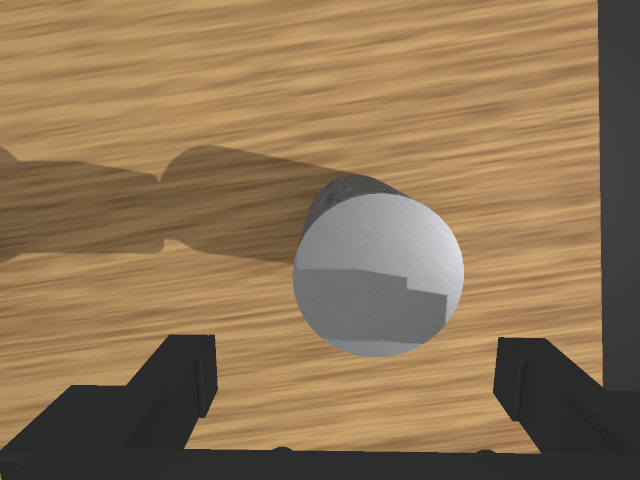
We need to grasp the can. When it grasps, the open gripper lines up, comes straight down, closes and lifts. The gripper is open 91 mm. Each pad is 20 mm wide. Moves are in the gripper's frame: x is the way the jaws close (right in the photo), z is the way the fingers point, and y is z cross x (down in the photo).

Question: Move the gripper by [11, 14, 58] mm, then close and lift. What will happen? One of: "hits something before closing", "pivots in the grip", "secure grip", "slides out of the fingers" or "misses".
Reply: slides out of the fingers

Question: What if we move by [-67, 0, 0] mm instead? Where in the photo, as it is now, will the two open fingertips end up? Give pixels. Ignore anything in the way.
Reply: [15, 360] and [290, 363]

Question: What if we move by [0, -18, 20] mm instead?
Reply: [228, 289] and [477, 291]

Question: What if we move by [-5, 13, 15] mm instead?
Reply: [214, 373] and [461, 376]

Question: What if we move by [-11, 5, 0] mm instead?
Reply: [184, 376] and [459, 379]

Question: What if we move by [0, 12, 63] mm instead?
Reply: [251, 319] and [440, 321]

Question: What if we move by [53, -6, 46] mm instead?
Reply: [365, 299] and [577, 300]

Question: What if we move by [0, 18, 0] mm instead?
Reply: [219, 410] and [490, 413]

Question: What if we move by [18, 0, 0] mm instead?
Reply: [272, 362] and [552, 365]
